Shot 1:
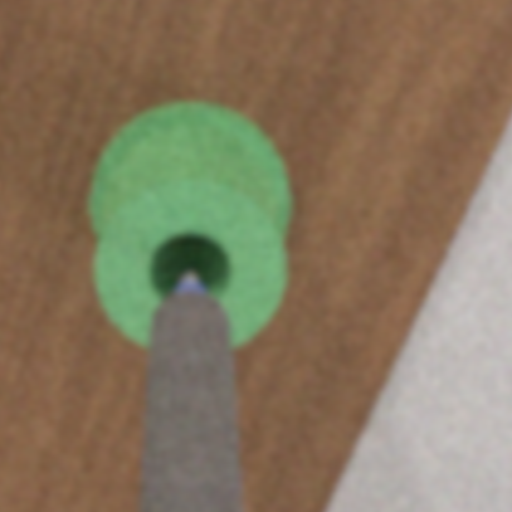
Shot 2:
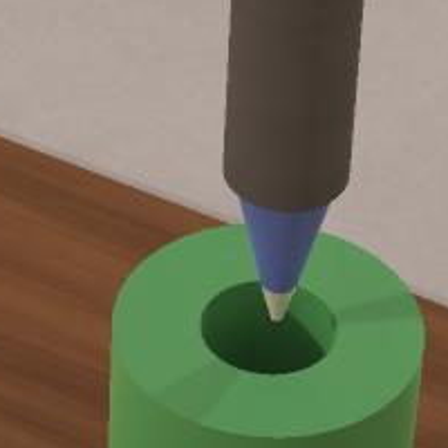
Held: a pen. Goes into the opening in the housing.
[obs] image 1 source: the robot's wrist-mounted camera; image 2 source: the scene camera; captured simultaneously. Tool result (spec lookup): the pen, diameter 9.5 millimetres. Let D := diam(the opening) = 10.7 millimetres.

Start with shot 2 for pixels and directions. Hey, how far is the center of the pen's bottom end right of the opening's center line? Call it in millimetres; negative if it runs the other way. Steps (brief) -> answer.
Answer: Leading end at x=276, y=316, opening at x=268, y=327
Gap along the axis ≈ 1.2 mm
Pushed straight in, it lands at x=275, y=327
Its miss has a component of 7.4 px right
Scale that way ≈ 12.84 px/mm
Offset = 7.4 / 12.84 = 0.6 mm
So: +0.6
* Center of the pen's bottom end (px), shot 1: x=190, y=279
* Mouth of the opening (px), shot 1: x=190, y=271
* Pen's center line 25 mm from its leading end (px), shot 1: x=190, y=364
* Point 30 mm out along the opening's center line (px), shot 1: x=190, y=376
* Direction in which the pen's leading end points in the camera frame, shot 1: [0.08, -0.41, 0.91]
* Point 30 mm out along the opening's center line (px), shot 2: x=290, y=22
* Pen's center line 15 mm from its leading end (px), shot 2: x=286, y=169
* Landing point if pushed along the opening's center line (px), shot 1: x=190, y=275
